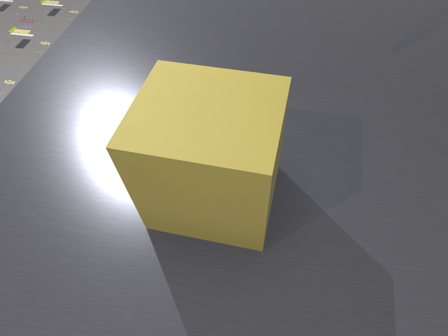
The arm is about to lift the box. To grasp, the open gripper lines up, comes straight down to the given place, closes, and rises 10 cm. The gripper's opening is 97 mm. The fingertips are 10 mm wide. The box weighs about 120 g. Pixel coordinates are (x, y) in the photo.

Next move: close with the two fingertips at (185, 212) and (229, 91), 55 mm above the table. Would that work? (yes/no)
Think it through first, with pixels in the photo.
Way in: clear.
The fingers overlap it by 28 mm from their tips.
Width at the pads: 71 mm
Once gripped, the pads press on it head-on.
Weight: about 120 g
Center of mass: (212, 159), 3 mm horizontally from the middle of where it's gripped
The pads can hold that.
Answer: yes
